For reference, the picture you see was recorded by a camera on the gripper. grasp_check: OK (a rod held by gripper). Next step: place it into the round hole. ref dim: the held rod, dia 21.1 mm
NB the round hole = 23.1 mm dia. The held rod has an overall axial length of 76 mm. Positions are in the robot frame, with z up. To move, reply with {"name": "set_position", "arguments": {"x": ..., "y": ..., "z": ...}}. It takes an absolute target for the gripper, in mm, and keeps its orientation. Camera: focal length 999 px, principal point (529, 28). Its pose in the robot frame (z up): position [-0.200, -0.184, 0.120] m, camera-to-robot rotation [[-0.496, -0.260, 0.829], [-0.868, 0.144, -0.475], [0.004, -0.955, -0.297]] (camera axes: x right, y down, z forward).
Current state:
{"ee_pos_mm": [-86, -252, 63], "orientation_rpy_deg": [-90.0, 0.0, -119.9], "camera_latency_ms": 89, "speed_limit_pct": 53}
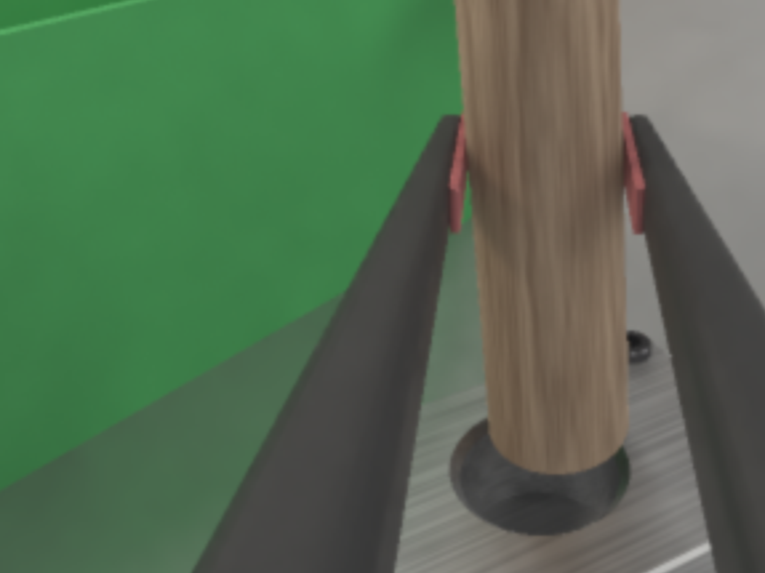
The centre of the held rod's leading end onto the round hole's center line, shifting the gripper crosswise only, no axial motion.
{"name": "set_position", "arguments": {"x": -91, "y": -246, "z": 63}}
